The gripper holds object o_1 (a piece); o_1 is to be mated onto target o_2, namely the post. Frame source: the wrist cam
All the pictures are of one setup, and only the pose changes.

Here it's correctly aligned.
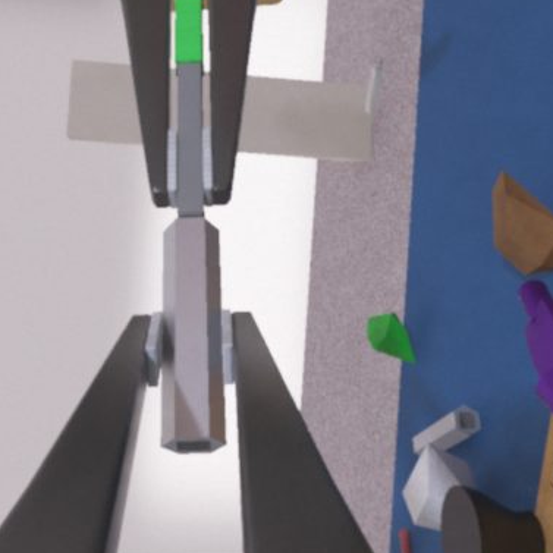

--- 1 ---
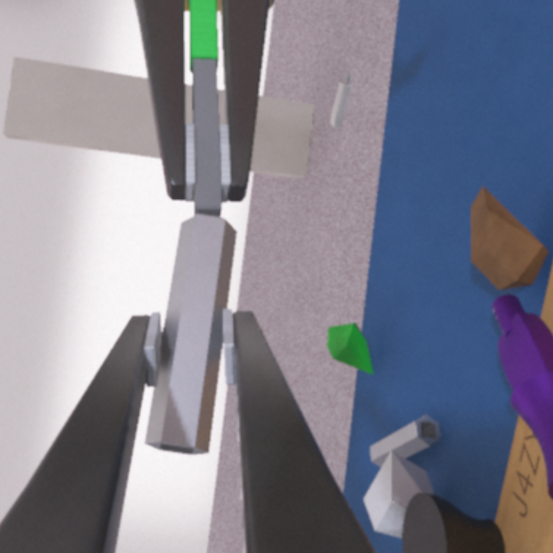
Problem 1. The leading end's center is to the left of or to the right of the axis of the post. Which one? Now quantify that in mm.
0.2 mm right
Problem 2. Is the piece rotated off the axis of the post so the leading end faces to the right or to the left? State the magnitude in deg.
9 degrees right
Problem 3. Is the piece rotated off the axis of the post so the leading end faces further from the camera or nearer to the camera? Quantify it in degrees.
7 degrees nearer

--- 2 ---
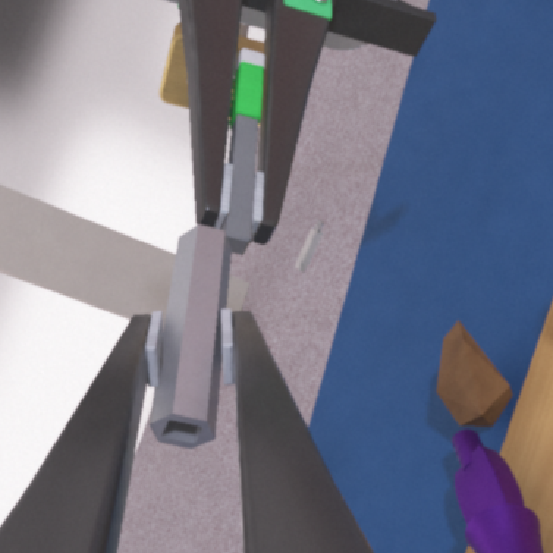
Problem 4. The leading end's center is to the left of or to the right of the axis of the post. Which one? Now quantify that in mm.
7.1 mm left
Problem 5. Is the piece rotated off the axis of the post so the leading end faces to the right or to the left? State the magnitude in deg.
0 degrees
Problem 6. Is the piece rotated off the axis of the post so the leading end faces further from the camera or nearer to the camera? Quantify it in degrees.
0 degrees

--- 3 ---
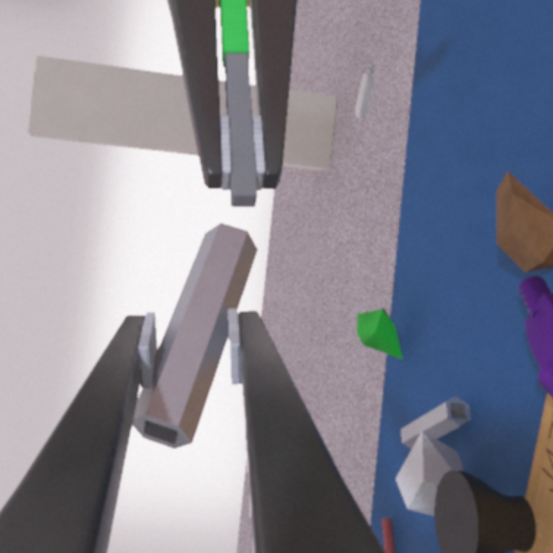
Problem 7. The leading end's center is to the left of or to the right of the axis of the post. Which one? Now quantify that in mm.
3.4 mm left
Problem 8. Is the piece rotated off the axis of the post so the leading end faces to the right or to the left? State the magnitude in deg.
18 degrees right
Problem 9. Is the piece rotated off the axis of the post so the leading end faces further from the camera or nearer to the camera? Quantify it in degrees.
9 degrees further
